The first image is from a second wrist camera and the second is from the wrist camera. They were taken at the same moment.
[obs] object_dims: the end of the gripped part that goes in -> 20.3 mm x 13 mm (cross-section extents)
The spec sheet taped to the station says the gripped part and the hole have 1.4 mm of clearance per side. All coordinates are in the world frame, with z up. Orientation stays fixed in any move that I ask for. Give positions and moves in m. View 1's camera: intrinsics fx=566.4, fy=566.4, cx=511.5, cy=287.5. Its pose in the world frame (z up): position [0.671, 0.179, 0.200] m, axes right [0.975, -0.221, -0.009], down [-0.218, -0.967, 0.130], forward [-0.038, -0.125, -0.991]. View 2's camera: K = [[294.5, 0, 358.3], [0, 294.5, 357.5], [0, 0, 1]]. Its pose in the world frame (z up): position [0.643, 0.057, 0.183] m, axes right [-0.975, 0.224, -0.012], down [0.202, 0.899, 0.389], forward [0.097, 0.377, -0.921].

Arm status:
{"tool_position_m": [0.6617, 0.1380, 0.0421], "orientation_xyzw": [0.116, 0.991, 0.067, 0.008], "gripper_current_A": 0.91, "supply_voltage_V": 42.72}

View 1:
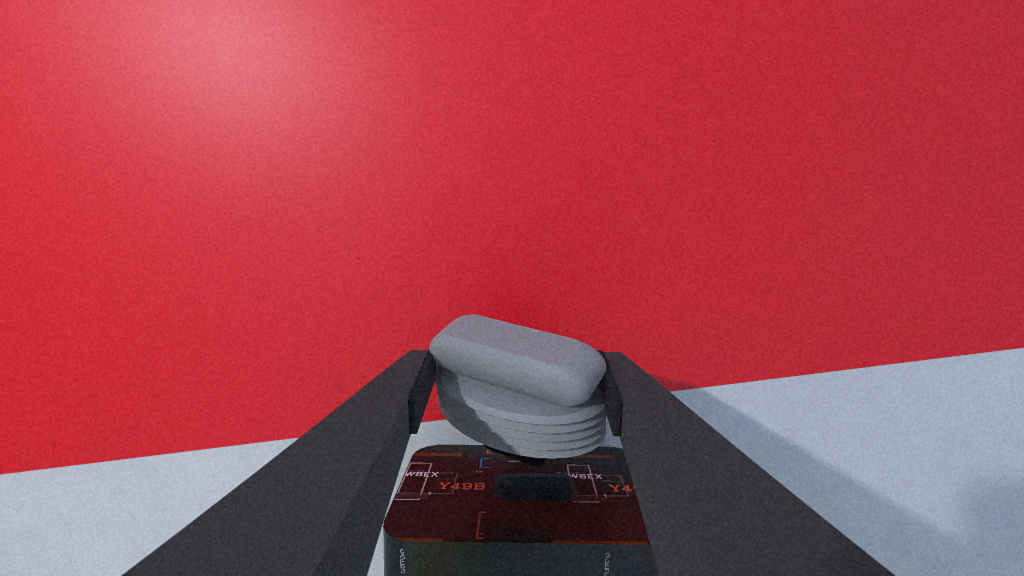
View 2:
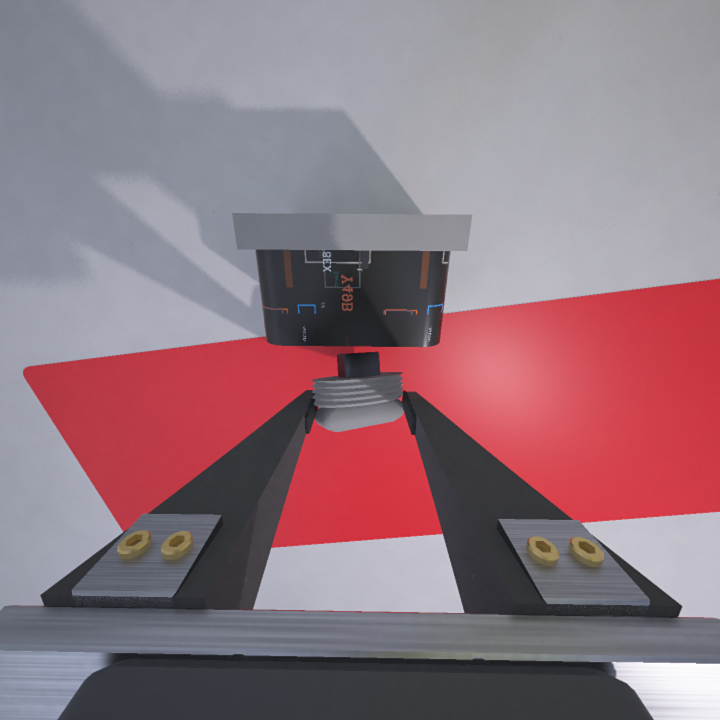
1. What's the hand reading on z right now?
0.0421
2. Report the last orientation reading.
[0.116, 0.991, 0.067, 0.008]
